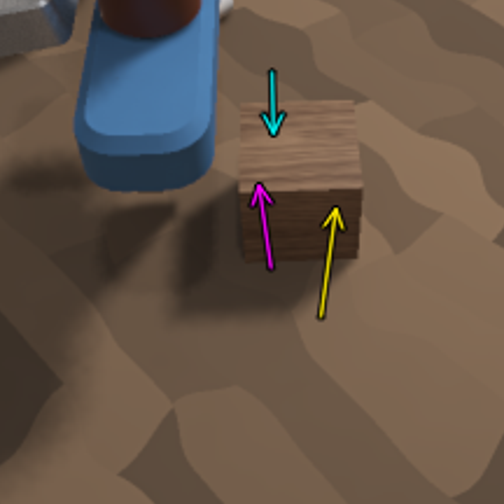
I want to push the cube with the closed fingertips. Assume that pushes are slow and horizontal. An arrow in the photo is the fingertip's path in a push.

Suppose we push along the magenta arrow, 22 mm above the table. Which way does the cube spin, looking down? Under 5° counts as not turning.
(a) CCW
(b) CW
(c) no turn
b
